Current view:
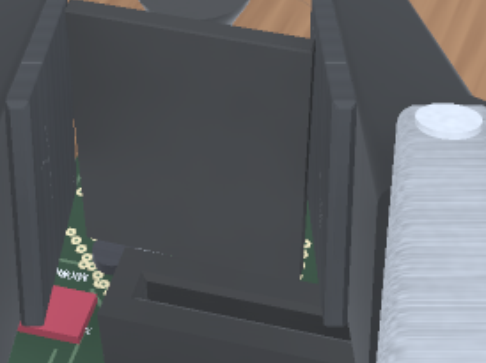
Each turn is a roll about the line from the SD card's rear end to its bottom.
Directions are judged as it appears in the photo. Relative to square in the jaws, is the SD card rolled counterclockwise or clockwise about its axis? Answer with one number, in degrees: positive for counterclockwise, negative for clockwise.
-15
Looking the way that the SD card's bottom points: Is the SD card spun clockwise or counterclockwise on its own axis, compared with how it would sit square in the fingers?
Clockwise
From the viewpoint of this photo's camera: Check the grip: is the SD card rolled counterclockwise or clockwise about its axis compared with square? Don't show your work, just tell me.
Clockwise
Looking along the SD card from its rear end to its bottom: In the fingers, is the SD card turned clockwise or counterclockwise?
Clockwise
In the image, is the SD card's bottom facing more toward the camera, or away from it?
Away
